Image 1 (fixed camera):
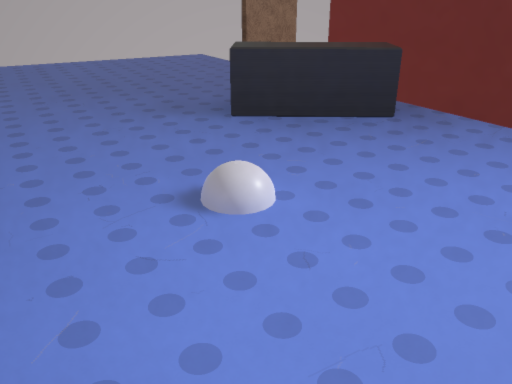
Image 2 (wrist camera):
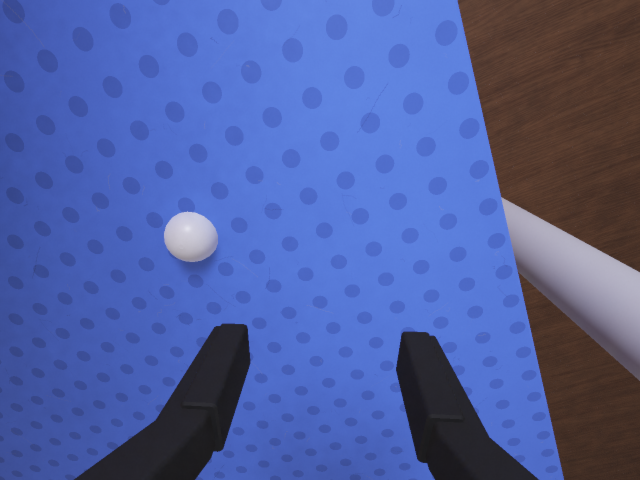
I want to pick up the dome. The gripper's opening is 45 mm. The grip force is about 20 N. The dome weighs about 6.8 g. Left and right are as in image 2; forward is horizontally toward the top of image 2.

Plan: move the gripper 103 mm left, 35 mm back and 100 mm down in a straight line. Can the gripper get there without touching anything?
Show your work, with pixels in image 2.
Path of the gripper's tip: (323, 347) to (169, 276)
Height above the table: 121 mm to 21 mm
Nothing is in the way.
Answer: Yes
